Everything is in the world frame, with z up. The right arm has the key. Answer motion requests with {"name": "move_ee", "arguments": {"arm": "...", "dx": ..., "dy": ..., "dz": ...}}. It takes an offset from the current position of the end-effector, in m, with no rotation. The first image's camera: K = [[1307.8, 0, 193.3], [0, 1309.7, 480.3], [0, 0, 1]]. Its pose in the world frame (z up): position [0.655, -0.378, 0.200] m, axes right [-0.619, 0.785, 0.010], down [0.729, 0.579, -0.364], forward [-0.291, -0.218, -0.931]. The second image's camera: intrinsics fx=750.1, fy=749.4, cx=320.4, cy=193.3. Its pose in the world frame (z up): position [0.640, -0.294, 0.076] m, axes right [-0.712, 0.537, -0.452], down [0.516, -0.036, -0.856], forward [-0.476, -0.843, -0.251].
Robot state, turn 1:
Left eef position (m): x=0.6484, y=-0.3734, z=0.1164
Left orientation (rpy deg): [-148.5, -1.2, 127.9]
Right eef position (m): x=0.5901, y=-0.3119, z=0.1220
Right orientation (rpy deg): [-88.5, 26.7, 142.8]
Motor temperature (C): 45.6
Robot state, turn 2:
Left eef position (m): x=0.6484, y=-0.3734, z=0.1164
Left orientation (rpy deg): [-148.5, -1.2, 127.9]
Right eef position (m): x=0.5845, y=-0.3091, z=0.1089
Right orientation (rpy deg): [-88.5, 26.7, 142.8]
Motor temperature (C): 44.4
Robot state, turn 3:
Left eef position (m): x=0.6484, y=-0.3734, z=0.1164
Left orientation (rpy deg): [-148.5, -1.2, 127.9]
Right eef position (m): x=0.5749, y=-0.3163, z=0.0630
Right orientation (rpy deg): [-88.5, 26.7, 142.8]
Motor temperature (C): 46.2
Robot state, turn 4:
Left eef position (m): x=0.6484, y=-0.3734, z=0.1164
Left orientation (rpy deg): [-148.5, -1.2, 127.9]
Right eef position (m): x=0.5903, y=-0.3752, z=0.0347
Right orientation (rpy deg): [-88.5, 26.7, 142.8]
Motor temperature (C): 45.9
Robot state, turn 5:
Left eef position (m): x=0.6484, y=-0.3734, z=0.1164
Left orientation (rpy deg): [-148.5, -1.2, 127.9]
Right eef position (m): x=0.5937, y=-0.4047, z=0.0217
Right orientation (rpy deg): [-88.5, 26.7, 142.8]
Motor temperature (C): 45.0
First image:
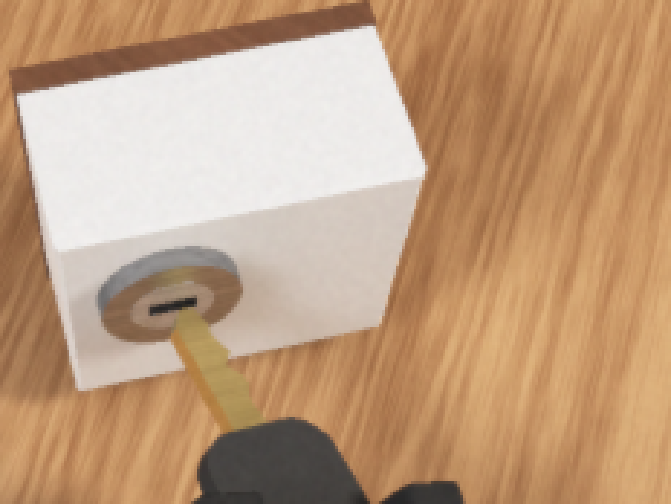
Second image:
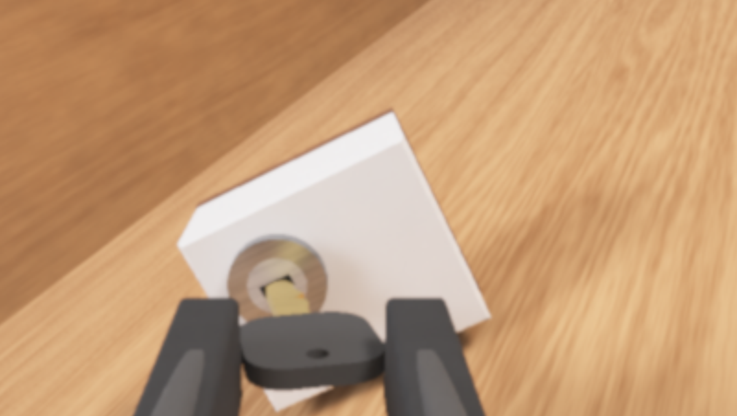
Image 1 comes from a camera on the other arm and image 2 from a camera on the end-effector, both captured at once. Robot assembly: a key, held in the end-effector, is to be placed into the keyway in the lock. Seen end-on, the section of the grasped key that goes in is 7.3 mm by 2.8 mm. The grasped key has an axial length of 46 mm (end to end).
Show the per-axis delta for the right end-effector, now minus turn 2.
x=0.0092, y=-0.0956, z=-0.0872
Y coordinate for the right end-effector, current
-0.4047
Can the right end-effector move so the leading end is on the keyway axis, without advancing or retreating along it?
{"name": "move_ee", "arguments": {"arm": "right", "dx": 0.0009, "dy": -0.0007, "dz": -0.0001}}
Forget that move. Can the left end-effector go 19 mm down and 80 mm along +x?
{"name": "move_ee", "arguments": {"arm": "left", "dx": 0.0800, "dy": 0.0000, "dz": -0.0190}}
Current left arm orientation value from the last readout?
[-148.5, -1.2, 127.9]
